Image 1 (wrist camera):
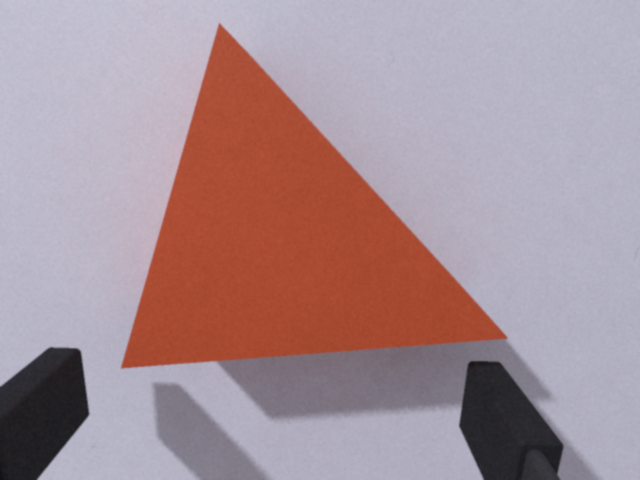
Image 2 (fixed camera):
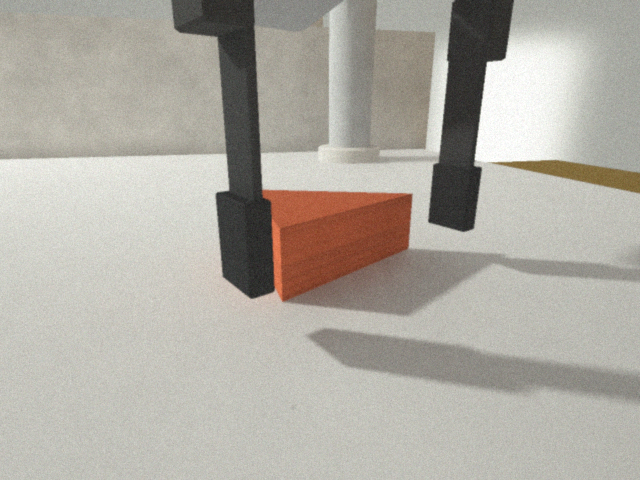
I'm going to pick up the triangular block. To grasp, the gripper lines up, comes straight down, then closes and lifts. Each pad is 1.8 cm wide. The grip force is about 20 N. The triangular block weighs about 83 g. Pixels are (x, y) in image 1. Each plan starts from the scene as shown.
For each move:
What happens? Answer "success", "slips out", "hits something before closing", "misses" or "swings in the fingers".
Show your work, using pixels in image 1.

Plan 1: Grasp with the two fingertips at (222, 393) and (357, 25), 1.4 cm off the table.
Way in: clear.
The fingers overlap it by 1.7 cm from their tips.
Width at the pads: 6.2 cm
Once gripped, the pads press on it about 25° from head-on.
Weight: about 83 g
Center of mass: (290, 239), 0.3 cm horizontally from the middle of where it's gripped
The pads can hold that.
Answer: success

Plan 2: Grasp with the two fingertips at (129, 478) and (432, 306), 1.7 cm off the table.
Way in: a finger hits the triangular block at (497, 338).
Answer: hits something before closing

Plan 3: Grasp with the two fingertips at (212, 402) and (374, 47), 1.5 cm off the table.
Way in: clear.
The fingers overlap it by 1.5 cm from their tips.
Width at the pads: 6.0 cm
Once gripped, the pads press on it about 25° from head-on.
Weight: about 83 g
Center of mass: (290, 239), 0.1 cm horizontally from the middle of where it's gripped
The pads can hold that.
Answer: success

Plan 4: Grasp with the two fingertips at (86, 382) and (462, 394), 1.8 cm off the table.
Way in: clear.
Between the pads: nothing. They close 0.4 cm to the side of it.
Answer: misses

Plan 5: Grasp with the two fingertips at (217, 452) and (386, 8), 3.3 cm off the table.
Way in: clear.
Between the pads: nothing. They close 0.3 cm short of it.
Answer: misses
